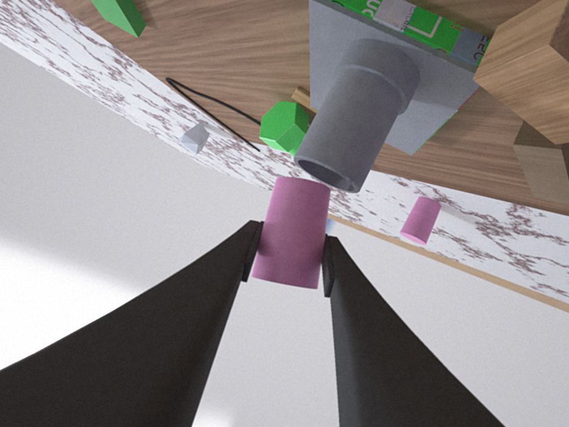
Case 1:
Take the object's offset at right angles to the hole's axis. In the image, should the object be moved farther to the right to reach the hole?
Yes
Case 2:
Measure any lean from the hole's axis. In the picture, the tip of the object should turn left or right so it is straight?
right
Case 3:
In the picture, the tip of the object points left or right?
left
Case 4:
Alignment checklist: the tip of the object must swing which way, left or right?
right
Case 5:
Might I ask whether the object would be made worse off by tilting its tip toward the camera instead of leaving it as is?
No
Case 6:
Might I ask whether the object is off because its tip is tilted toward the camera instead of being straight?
No
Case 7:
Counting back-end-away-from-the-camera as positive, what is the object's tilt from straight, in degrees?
-3.2 degrees
